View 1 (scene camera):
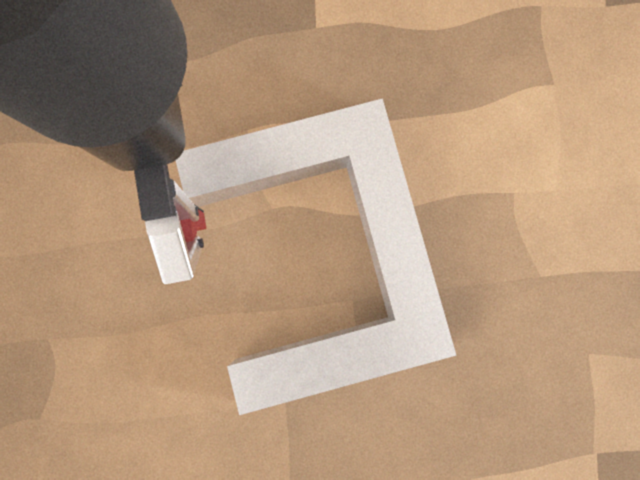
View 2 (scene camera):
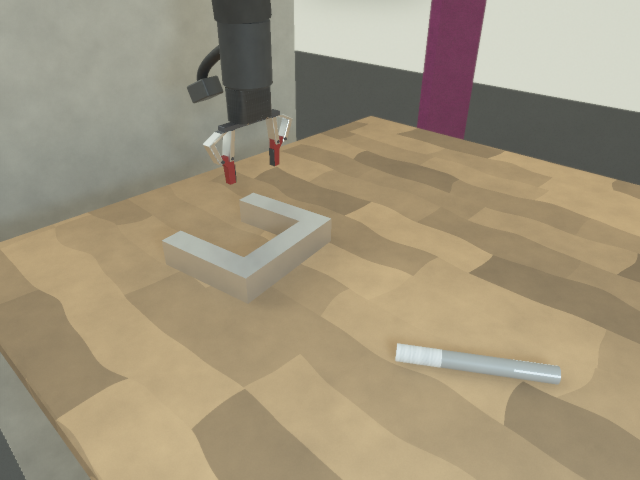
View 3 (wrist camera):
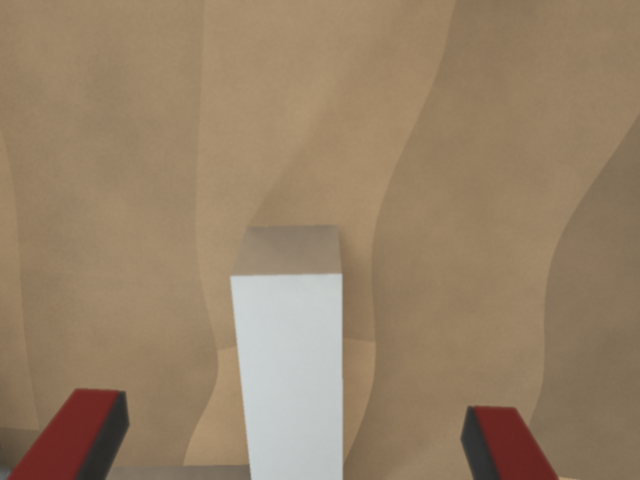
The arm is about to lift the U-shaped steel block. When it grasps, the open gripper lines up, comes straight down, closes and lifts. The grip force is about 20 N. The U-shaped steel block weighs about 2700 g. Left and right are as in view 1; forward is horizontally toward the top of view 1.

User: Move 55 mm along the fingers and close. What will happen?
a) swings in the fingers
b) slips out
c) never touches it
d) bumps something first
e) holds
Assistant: a
